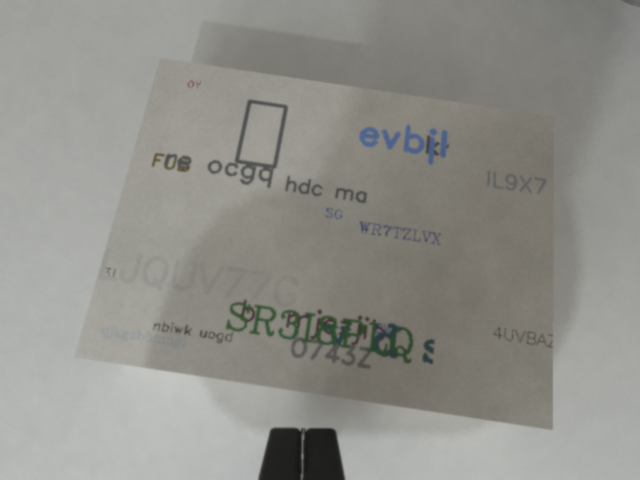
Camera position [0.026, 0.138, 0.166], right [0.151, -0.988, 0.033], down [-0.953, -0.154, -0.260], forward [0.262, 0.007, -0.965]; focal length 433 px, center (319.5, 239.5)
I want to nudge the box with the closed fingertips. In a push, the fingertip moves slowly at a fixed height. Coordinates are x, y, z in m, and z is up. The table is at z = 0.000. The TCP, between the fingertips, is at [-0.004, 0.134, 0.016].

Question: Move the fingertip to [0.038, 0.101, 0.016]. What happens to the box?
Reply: It slides, and turns counterclockwise by about 20° (seen from above).
